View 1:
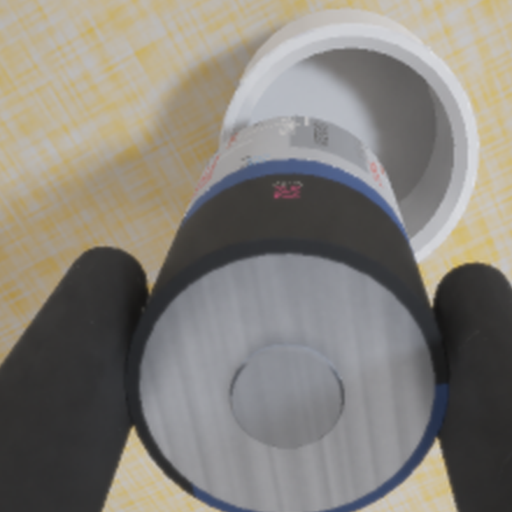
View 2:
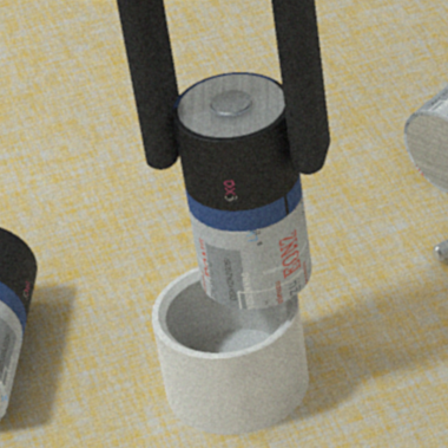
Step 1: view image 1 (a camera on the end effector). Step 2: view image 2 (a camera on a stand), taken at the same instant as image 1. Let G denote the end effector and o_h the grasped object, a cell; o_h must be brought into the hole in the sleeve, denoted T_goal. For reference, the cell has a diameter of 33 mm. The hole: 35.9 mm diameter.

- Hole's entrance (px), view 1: (348, 163)
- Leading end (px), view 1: (294, 218)
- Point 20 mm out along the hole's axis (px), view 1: (354, 195)
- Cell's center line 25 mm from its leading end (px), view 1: (292, 271)
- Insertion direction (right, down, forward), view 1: [0.00, -0.45, 0.89]
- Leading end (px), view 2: (256, 273)
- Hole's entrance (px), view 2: (225, 307)
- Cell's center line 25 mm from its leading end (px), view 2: (246, 207)
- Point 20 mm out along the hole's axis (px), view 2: (216, 255)
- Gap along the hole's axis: 6.9 mm
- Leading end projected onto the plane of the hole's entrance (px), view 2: (259, 291)
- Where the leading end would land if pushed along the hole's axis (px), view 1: (294, 206)

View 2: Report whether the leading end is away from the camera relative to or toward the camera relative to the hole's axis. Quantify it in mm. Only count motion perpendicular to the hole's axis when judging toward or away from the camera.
4.9 mm away
